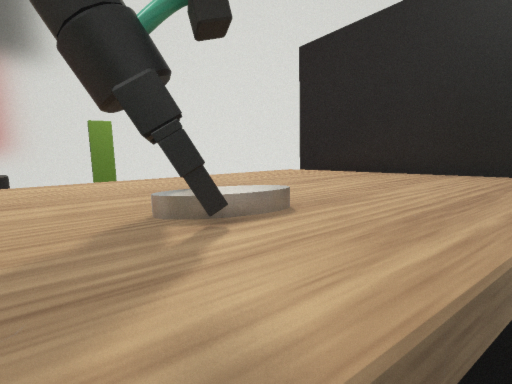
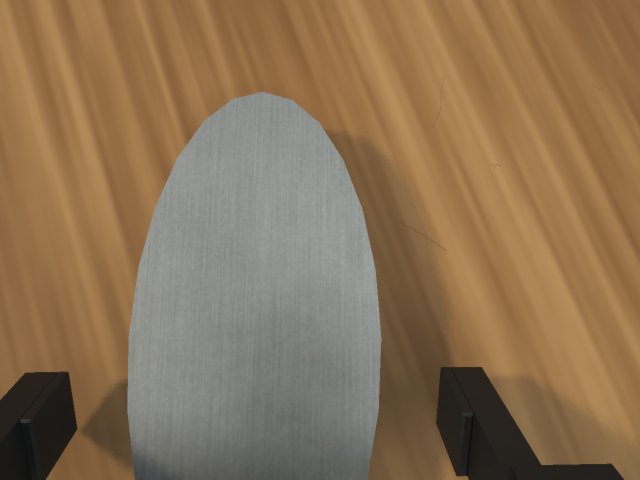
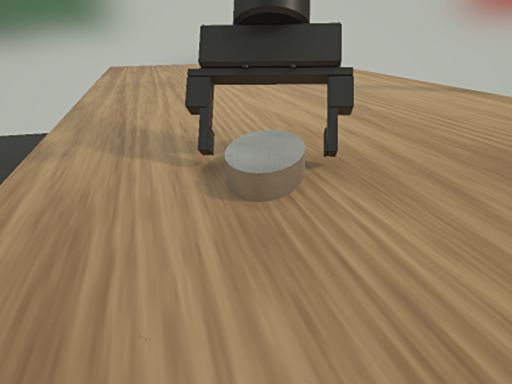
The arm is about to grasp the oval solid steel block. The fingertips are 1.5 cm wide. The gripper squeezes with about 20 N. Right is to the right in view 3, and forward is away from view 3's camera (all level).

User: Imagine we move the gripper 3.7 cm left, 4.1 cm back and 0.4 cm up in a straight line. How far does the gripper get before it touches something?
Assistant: About 2.4 cm
